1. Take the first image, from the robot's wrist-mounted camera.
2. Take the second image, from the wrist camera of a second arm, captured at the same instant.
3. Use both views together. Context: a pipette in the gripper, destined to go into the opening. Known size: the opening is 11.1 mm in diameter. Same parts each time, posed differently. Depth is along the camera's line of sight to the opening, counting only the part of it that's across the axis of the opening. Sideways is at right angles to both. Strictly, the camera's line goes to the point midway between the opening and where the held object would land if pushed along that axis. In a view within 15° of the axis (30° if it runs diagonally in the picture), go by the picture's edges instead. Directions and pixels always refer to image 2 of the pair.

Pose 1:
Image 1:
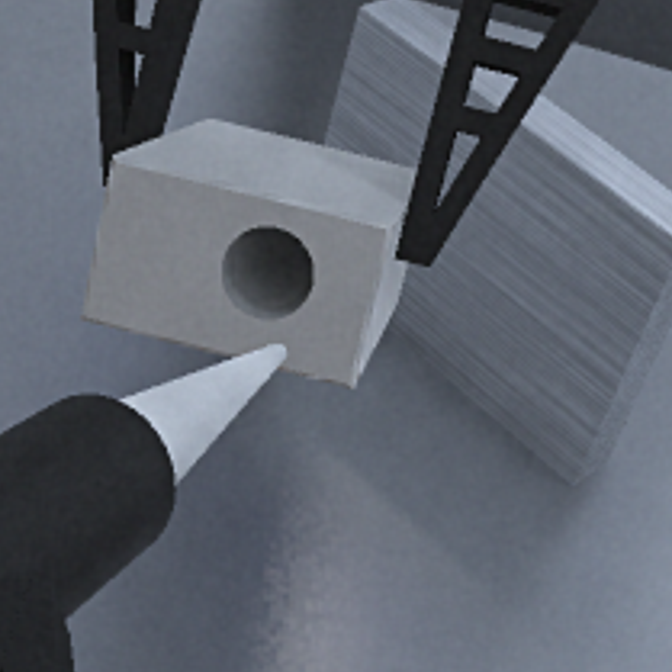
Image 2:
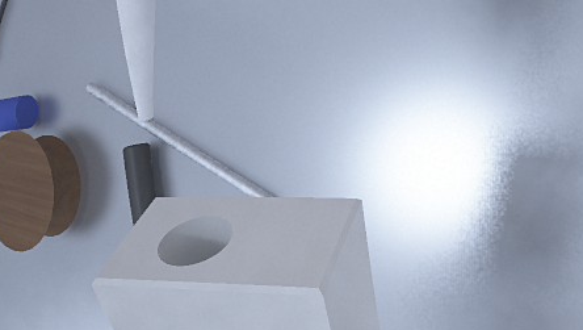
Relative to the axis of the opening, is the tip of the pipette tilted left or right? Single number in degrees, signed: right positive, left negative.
-7

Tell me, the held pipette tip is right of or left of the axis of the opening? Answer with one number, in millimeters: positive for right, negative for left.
-2

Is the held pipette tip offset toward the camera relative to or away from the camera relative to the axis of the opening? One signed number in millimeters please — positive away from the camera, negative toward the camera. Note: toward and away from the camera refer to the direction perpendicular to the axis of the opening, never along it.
7

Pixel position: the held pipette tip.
(146, 117)

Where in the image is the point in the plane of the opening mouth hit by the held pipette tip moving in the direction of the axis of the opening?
(176, 220)

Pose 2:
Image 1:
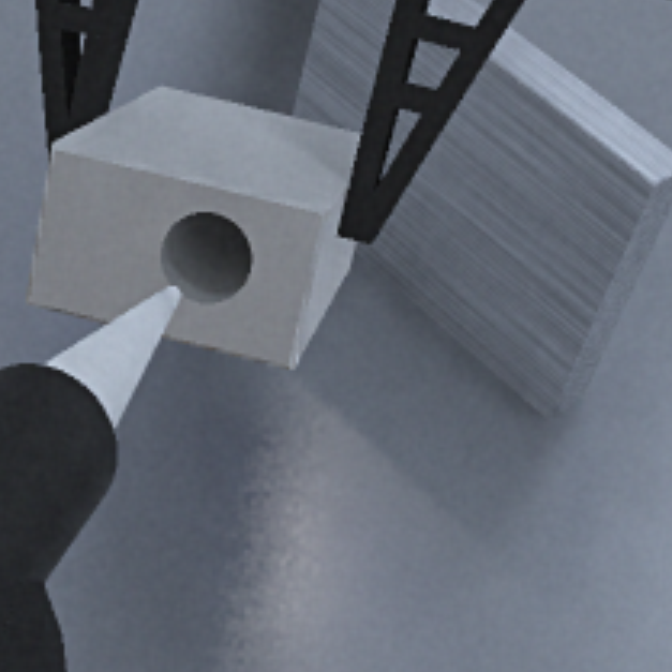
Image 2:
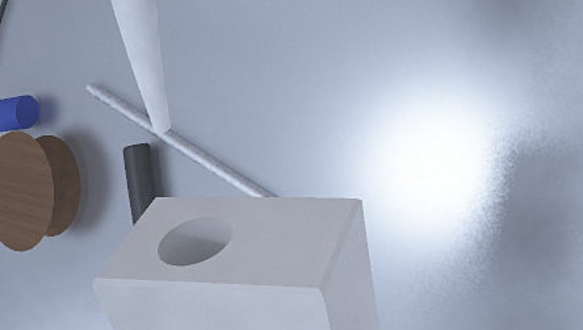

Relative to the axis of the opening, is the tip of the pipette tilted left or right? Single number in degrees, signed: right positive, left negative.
0

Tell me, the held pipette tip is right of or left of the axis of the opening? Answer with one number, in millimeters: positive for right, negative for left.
0

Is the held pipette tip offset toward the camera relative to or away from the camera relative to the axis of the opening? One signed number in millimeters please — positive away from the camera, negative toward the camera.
0

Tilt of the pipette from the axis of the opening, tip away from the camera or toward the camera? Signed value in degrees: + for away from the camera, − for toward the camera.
0

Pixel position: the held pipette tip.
(162, 129)

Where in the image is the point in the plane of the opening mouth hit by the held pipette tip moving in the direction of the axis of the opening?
(195, 239)
